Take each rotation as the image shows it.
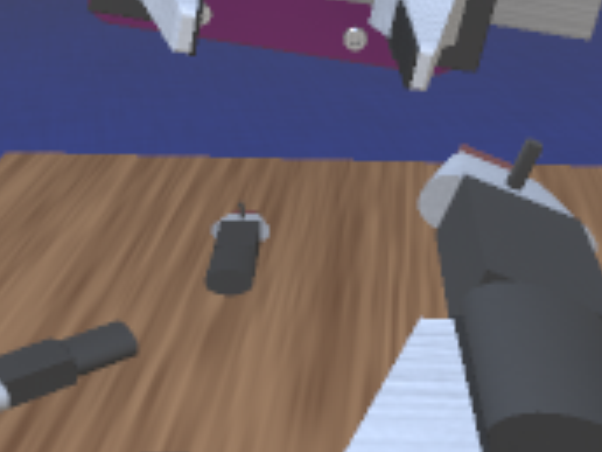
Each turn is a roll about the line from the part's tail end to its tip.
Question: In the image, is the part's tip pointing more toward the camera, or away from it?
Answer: away

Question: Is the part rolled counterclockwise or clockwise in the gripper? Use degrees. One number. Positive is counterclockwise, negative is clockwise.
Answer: -23
